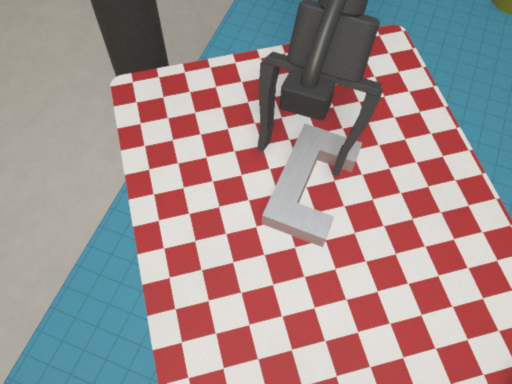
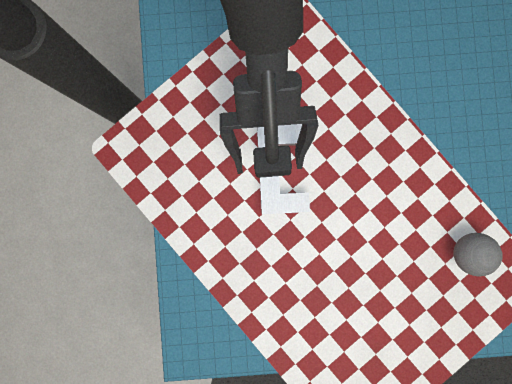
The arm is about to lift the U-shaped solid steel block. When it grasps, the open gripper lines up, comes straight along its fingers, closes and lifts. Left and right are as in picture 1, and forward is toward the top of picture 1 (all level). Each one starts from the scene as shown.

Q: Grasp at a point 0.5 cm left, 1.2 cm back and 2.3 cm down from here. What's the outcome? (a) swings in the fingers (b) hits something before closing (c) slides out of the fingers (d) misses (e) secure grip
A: e

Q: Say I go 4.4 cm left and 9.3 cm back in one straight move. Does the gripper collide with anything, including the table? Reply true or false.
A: false

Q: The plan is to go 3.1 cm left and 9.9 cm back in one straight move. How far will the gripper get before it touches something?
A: All the way
